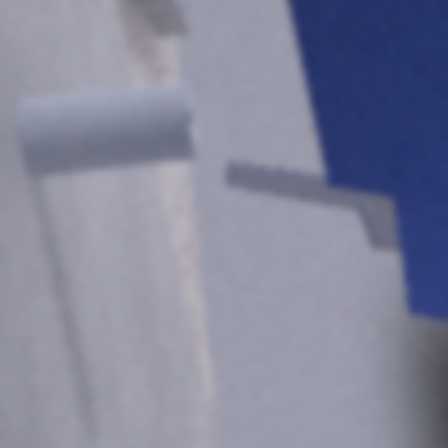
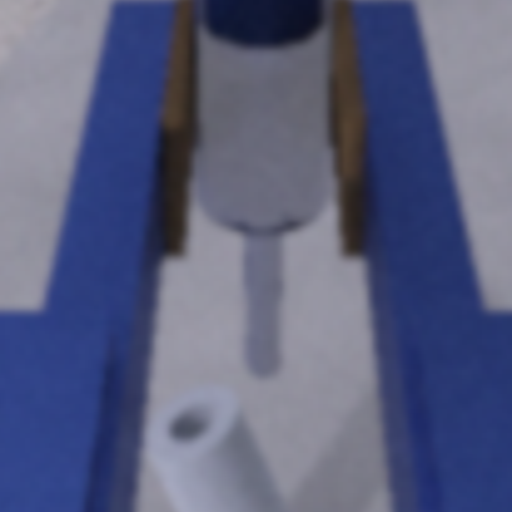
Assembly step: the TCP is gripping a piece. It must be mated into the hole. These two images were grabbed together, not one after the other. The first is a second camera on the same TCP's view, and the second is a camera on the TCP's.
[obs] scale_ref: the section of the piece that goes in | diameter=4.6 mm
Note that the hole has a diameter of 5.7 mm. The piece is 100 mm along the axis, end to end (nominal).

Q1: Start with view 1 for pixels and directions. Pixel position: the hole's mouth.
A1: [192, 121]

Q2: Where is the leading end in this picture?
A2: [228, 174]

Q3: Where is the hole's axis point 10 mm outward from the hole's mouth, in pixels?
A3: [259, 113]

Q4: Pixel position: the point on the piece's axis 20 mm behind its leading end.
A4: [362, 196]

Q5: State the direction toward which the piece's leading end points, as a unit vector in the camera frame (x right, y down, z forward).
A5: [-0.98, -0.17, 0.09]

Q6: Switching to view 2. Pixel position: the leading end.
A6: [263, 366]

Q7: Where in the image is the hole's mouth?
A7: [192, 422]

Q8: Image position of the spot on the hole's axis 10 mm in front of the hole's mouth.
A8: [158, 350]

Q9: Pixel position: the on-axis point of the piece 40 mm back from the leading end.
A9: [263, 50]

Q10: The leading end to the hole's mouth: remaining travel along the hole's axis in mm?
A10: 4.5 mm

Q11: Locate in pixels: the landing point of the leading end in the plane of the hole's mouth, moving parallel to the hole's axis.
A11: [278, 398]

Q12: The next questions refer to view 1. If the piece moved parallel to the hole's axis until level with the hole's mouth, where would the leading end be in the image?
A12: [197, 177]

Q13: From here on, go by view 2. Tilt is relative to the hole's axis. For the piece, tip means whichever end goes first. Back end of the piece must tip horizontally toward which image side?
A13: Left

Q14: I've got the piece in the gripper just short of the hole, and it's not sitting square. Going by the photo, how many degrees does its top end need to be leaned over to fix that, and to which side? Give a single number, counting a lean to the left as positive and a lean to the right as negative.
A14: 18.9°

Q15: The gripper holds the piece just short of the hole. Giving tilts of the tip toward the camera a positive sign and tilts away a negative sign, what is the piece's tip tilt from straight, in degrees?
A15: -11.4°

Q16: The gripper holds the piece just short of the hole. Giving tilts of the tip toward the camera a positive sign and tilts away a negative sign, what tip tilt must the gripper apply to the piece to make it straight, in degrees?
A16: +11.4°

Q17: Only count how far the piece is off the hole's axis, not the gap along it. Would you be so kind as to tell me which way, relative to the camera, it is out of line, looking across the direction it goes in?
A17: Toward the camera

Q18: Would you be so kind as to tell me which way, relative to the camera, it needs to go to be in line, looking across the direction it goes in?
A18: Away from the camera

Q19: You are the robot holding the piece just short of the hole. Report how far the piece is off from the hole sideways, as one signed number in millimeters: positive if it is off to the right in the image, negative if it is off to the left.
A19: +9.7 mm

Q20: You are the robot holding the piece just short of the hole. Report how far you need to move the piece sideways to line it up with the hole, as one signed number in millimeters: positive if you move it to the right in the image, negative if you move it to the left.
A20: -9.7 mm

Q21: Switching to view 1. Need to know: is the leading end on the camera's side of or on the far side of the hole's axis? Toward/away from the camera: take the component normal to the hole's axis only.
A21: camera's side

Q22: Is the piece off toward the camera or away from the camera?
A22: toward the camera
